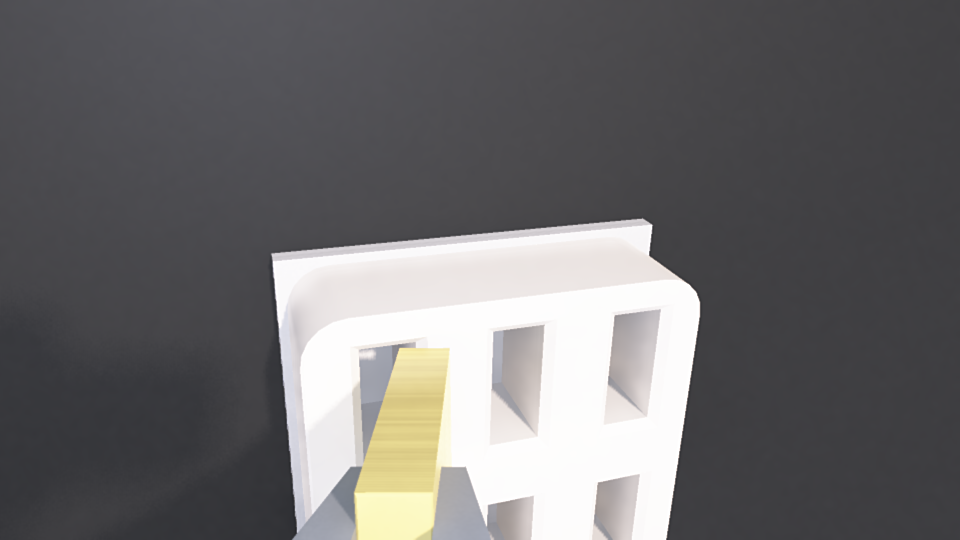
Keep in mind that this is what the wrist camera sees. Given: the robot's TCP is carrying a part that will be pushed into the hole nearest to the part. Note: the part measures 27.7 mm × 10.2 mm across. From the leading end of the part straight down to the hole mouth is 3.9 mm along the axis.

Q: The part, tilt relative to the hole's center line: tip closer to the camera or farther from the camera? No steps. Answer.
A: Farther
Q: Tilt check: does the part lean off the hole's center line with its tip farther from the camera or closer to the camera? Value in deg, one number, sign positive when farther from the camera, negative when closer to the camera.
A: 15
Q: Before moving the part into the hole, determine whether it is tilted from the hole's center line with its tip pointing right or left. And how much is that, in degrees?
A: Right, 14°
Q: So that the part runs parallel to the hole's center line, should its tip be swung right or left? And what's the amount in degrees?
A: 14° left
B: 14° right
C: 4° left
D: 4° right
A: A
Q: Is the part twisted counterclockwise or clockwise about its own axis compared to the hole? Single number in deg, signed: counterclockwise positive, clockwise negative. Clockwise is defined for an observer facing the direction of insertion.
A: 0
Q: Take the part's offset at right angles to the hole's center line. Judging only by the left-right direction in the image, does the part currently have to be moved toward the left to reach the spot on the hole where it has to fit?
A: Yes
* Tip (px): (426, 410)
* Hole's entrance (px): (391, 411)
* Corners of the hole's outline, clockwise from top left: (360, 354), (418, 346), (419, 464), (365, 474)
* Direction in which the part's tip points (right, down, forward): [0.00, -0.23, 0.97]
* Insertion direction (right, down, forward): [-0.31, -0.38, 0.87]
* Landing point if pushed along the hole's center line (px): (421, 400)
